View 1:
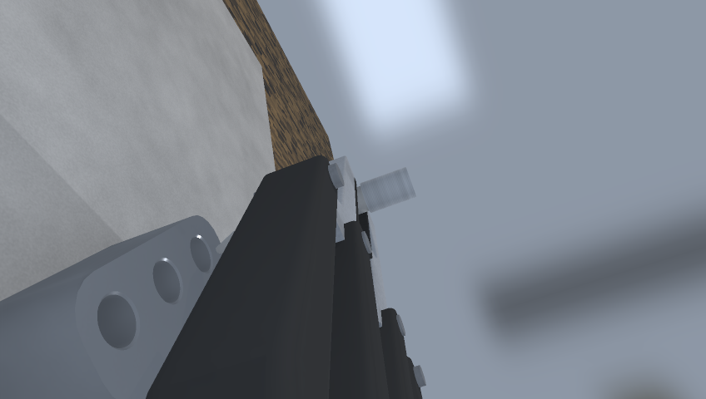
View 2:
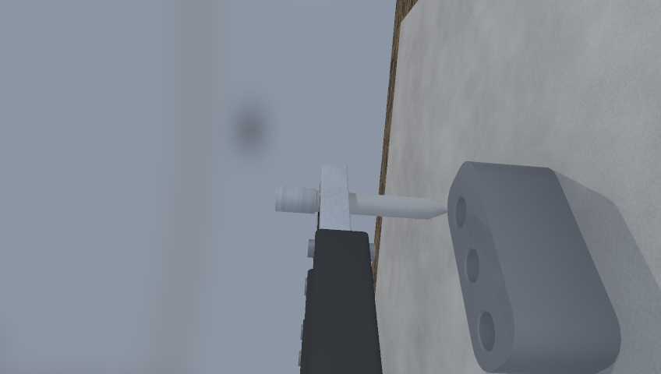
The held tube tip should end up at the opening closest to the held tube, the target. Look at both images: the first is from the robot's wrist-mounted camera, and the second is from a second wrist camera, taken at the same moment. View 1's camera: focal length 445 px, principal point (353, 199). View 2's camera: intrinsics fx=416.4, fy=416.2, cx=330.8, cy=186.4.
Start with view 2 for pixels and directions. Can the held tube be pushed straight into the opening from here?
Yes. It's lined up and straight, so guide it straight in.
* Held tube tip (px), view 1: (217, 250)
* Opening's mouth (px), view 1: (202, 253)
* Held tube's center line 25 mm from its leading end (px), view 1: (289, 224)
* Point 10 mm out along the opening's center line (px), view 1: (230, 244)
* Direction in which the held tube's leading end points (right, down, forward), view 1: [-0.94, 0.33, 0.12]
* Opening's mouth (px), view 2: (459, 212)
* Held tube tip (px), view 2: (446, 210)
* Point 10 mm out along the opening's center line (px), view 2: (434, 210)
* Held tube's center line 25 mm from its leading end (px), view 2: (382, 205)
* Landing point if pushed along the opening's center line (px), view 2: (460, 211)
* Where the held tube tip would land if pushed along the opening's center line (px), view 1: (202, 255)
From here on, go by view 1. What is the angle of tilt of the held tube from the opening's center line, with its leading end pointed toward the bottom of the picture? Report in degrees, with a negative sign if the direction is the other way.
0
